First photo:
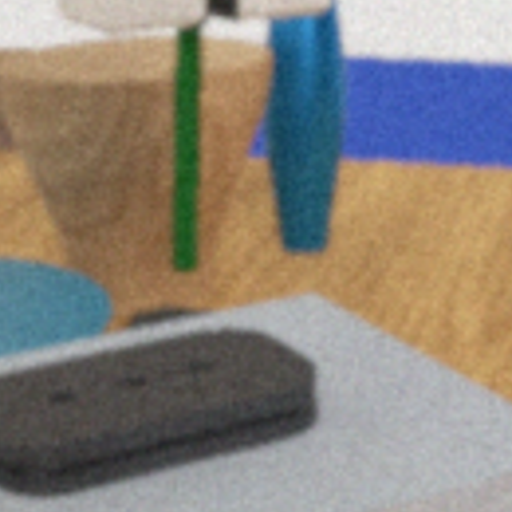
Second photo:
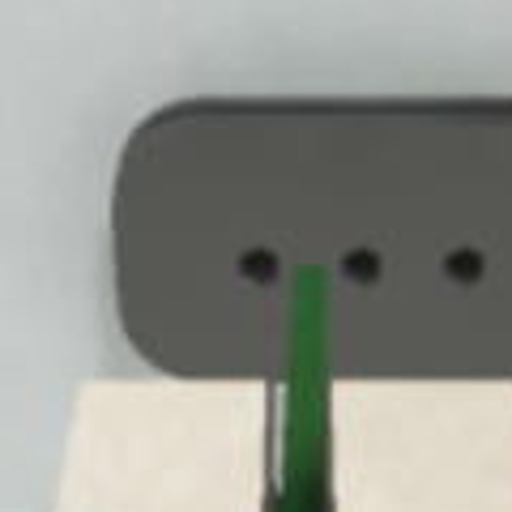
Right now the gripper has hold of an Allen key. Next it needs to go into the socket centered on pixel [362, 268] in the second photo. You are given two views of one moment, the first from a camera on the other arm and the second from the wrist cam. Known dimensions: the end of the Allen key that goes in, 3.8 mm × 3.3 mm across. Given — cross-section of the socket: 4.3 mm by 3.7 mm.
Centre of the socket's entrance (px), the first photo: (132, 380)
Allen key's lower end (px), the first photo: (185, 269)
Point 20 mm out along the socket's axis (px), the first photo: (124, 249)
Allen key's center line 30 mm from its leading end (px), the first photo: (188, 58)
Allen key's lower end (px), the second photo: (310, 279)
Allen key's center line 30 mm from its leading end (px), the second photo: (303, 441)
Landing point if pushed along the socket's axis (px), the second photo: (309, 195)
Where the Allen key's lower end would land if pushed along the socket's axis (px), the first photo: (191, 390)

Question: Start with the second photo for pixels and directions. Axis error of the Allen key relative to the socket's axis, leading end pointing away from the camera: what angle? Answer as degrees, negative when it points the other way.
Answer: 3

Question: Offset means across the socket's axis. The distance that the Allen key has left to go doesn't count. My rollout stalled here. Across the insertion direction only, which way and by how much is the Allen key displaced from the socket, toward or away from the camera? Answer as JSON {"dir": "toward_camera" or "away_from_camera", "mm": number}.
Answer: {"dir": "toward_camera", "mm": 9}

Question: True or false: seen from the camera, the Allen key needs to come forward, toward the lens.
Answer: False

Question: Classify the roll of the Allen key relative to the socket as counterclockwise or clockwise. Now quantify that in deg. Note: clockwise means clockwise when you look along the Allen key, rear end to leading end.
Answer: Can't tell exactly from this view: somewhere between 5° clockwise and 26° counterclockwise. A closer look or another angle would help.

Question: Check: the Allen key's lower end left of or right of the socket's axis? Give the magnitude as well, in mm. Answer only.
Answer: Left, 5 mm

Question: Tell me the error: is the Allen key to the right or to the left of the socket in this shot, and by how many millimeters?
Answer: To the left, 5 millimeters

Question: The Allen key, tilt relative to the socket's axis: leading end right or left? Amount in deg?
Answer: Right, 1°
